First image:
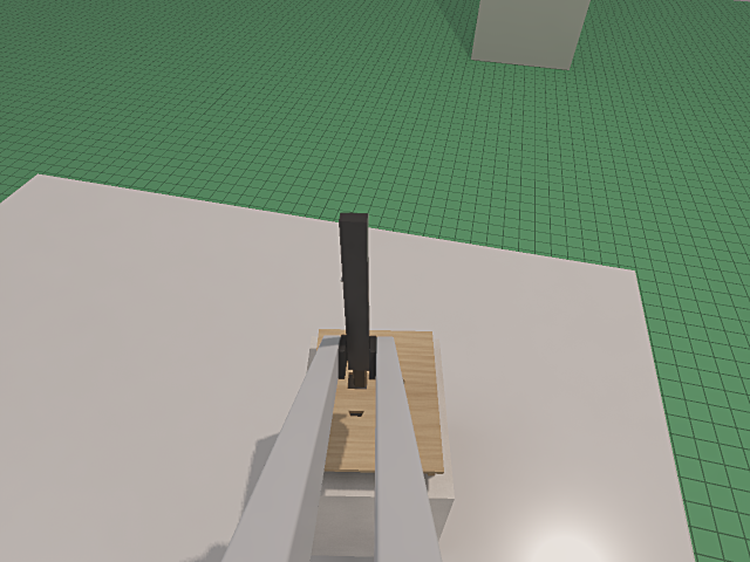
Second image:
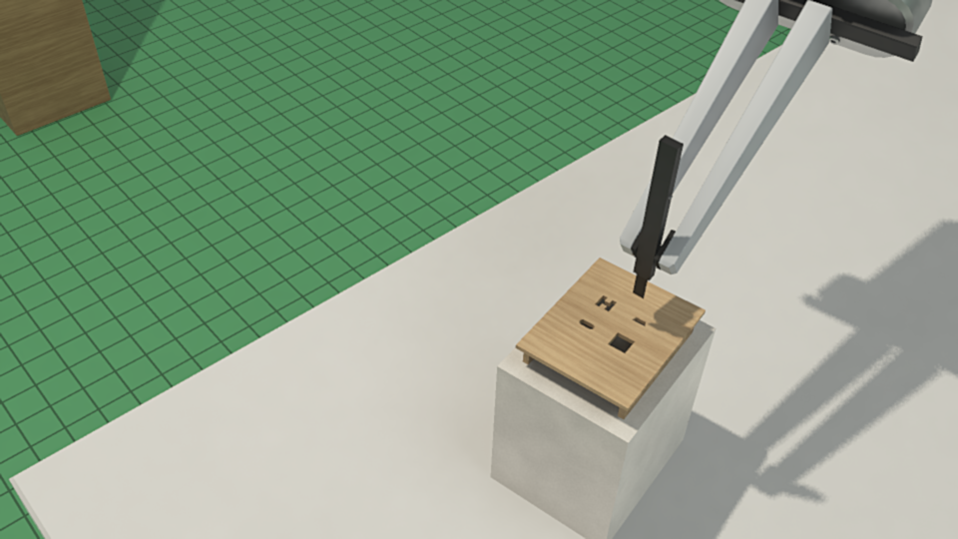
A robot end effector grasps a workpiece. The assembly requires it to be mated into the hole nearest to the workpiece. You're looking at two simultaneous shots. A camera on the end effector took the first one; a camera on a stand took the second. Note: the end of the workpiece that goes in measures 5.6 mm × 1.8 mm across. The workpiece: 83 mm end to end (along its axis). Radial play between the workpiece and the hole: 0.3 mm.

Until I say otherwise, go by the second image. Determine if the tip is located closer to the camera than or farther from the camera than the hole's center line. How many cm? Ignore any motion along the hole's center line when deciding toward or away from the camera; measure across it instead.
Closer, 0.19 cm

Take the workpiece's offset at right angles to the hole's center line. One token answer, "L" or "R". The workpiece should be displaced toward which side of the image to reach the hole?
R

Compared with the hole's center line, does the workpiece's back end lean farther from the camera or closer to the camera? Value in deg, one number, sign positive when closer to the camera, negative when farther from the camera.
2

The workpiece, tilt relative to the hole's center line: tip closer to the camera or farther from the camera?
Farther

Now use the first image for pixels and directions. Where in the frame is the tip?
(360, 385)

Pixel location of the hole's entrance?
(356, 413)

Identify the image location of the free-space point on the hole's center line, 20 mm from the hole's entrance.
(355, 388)

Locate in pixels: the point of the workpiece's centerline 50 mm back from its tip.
(356, 298)

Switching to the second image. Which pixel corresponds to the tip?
(639, 294)

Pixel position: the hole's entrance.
(639, 321)

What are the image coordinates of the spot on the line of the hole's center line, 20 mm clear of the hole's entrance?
(646, 289)

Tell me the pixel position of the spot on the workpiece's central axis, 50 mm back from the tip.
(657, 208)

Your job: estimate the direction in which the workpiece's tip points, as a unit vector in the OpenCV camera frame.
[-0.02, 0.69, 0.73]

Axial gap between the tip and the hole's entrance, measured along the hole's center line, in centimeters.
1.77 cm

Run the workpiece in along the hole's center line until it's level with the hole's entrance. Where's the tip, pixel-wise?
(633, 323)

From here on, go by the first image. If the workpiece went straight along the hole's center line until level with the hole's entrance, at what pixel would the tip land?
(360, 407)
